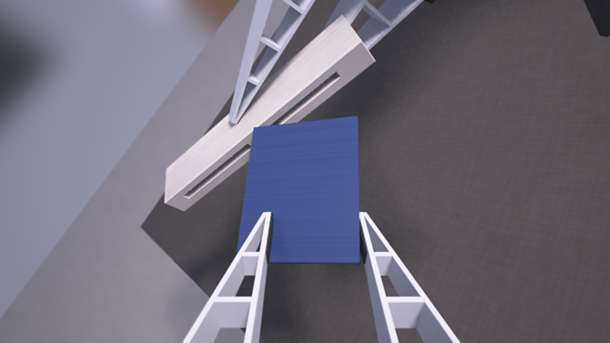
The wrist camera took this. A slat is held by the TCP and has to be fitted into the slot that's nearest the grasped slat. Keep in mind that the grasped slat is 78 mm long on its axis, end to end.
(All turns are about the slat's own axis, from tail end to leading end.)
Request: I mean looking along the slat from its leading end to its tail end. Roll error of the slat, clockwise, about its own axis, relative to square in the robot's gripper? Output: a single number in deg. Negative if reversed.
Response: 15
